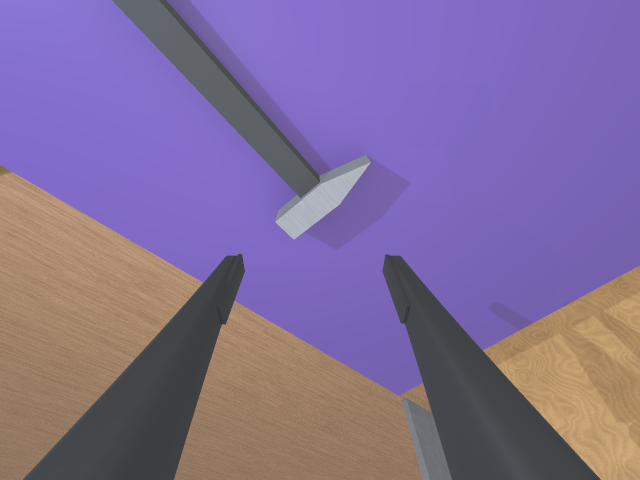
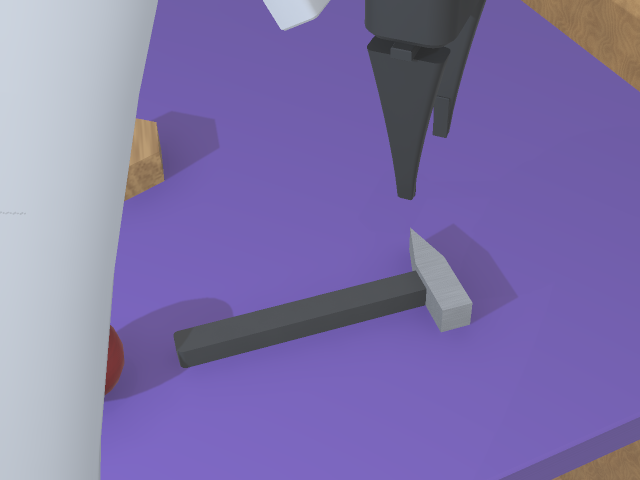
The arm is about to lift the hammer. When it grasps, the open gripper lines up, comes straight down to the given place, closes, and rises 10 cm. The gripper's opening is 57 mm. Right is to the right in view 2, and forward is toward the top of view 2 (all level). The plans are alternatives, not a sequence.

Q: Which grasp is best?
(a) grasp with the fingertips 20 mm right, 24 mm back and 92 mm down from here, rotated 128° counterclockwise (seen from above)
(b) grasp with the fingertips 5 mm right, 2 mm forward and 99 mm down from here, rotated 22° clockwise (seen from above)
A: (a)

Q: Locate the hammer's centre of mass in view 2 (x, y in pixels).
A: [420, 288]

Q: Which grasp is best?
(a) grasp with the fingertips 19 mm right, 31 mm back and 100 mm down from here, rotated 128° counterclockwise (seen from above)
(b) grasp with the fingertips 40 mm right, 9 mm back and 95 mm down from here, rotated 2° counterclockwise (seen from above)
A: (a)

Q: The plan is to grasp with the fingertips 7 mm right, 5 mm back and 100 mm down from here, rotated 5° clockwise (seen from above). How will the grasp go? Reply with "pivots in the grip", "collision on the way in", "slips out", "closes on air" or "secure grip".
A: secure grip

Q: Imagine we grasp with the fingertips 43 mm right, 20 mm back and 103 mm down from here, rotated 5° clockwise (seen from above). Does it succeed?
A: No

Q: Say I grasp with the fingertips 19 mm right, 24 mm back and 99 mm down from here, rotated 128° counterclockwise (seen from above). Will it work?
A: Yes.

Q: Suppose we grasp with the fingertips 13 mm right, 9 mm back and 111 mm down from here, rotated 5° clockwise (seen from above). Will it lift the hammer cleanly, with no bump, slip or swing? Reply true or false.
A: false

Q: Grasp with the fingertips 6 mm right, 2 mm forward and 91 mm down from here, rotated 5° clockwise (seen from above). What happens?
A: It's held firmly, and lifts cleanly.

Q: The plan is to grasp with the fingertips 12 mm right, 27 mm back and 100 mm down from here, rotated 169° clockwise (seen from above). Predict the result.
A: A finger hits the hammer on the way in.
